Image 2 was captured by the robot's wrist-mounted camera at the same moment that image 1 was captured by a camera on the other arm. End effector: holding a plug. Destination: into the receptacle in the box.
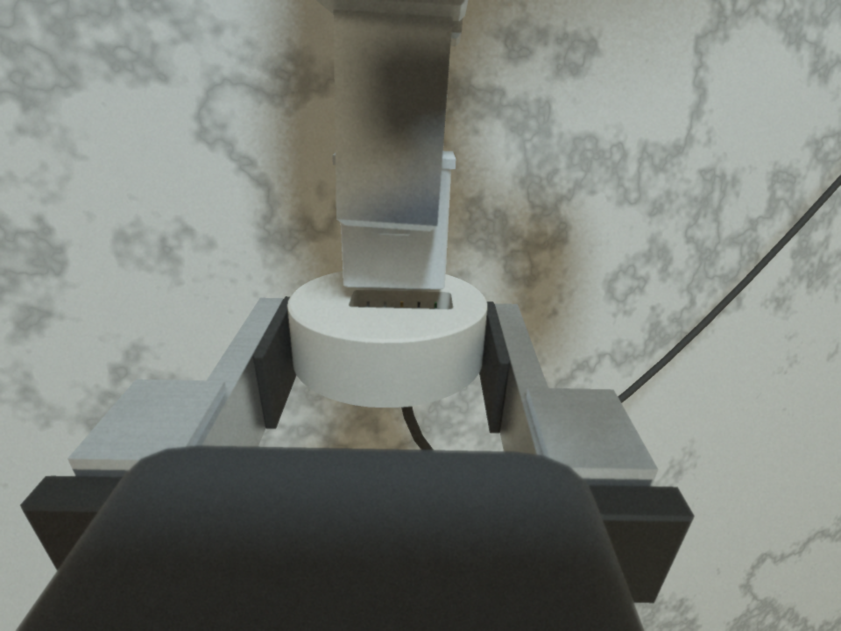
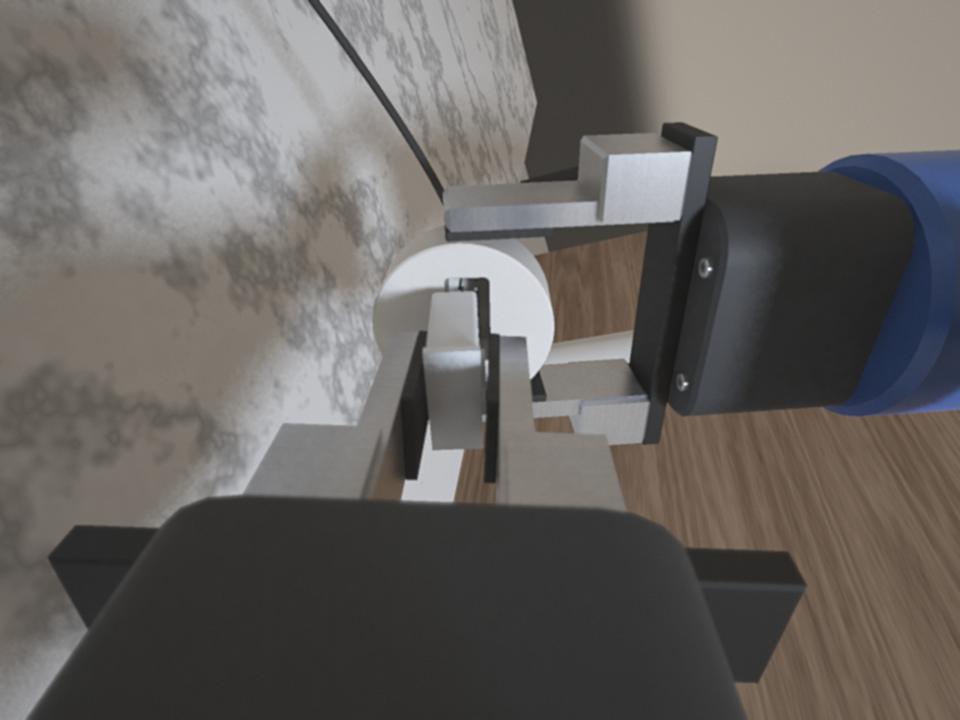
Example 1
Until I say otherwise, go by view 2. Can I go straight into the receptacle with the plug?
Not yet. Tilt the plug's rear end 3 degrees to the left, pivoting on its leading end. Move the plug 2.8 mm to the right and 2.2 mm toward the viewer. Then guide it straight in.

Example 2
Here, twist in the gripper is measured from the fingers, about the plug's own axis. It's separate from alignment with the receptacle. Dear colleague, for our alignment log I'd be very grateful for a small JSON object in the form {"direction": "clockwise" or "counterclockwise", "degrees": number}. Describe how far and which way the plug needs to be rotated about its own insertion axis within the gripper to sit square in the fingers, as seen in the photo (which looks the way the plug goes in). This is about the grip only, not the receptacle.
{"direction": "clockwise", "degrees": 3}

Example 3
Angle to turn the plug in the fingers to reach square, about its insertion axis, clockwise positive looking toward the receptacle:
+3°
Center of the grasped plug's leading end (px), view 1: (395, 279)
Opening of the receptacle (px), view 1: (401, 299)
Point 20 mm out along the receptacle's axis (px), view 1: (402, 217)
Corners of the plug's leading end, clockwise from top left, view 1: (349, 270), (443, 272), (445, 290), (342, 287)
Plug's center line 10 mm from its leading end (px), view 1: (395, 240)
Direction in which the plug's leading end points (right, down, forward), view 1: [-0.03, 0.89, 0.45]
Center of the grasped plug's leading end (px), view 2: (456, 334)
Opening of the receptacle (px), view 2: (468, 320)
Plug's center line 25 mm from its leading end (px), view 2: (455, 390)
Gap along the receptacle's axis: 3.9 mm
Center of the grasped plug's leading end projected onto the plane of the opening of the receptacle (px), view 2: (457, 326)
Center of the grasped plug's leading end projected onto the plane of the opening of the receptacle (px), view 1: (395, 294)

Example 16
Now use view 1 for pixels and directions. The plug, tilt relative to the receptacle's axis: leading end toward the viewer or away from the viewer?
Away

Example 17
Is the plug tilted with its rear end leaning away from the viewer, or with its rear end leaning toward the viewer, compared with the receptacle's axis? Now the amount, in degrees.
Toward, 3 degrees

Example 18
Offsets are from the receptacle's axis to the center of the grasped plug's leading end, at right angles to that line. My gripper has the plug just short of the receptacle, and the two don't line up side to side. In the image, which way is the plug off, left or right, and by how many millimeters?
Left, 1.6 mm

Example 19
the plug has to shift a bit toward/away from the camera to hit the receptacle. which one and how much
toward, 3.1 mm
